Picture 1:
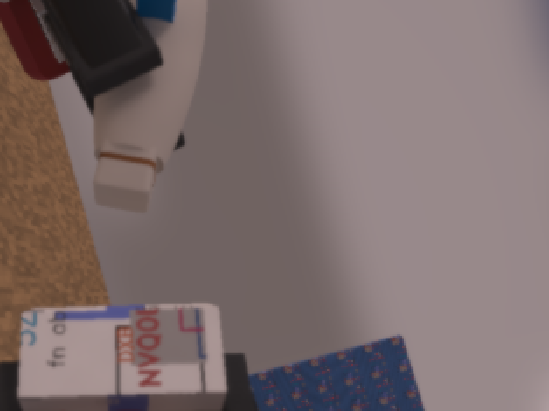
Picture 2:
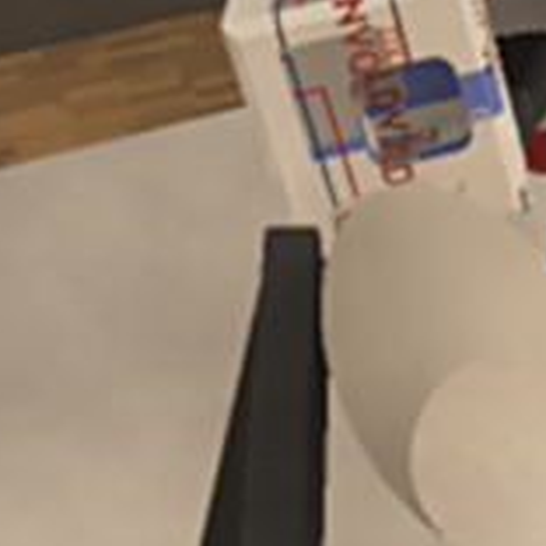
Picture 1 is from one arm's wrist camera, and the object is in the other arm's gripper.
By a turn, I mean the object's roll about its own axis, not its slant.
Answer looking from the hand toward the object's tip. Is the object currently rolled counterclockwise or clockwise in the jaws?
Counterclockwise
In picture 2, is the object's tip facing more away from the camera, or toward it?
Away
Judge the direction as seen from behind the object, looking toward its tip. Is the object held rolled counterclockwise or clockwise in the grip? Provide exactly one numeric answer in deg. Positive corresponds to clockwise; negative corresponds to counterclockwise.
-15
